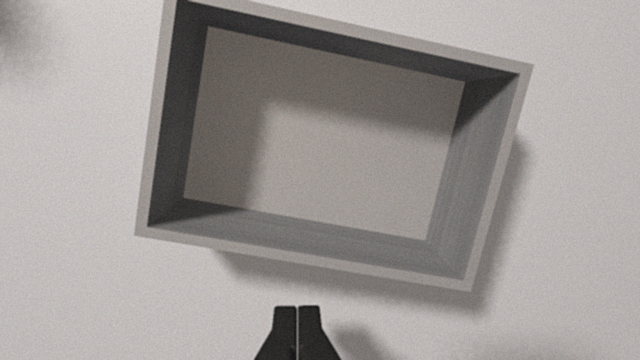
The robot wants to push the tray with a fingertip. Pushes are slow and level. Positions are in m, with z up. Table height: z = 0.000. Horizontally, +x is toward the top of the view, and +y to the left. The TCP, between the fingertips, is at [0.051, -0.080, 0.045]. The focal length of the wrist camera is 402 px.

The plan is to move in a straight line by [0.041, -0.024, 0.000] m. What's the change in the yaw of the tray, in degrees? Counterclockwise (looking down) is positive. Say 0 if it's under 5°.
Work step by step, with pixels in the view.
The push goes from [297, 315] to [361, 213].
In the view, it goes mostly up.
The center of mass is at [325, 143]. Projected to the push's height, it's at [330, 149].
The push's line passes right of the center of mass.
Pushing up, right of the center of mass, turns it counterclockwise.
Answer: 16

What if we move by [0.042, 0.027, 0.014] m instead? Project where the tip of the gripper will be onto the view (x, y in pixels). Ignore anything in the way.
[215, 223]

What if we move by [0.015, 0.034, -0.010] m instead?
[213, 271]
